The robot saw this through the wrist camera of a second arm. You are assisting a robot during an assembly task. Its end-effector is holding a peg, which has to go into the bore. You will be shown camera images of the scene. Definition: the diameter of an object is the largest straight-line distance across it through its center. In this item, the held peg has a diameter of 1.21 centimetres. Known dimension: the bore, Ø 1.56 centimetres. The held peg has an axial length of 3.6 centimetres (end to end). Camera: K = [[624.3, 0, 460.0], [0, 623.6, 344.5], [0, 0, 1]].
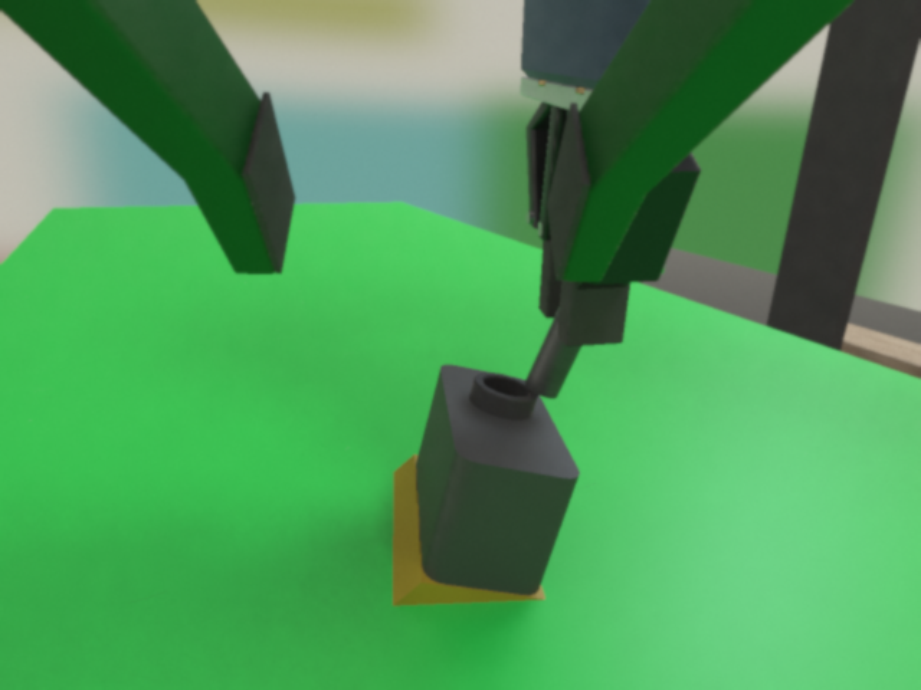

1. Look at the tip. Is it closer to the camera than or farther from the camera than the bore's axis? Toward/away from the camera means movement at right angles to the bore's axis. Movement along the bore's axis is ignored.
Farther

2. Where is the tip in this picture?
(541, 388)

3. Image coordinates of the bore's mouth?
(506, 385)

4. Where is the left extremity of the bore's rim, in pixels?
(483, 378)

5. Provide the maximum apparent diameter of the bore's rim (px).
47 px

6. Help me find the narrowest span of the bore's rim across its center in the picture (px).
16 px

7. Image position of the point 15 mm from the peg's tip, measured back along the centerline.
(559, 350)

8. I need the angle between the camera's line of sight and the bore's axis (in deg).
70°

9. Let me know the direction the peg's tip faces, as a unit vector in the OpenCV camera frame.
[-0.35, 0.87, 0.35]

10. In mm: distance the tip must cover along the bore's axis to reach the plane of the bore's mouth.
1.0 mm

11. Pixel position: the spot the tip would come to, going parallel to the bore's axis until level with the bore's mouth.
(540, 391)

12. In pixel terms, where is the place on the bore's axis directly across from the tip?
(507, 383)

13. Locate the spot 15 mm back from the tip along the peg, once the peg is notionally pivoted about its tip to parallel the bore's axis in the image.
(554, 347)
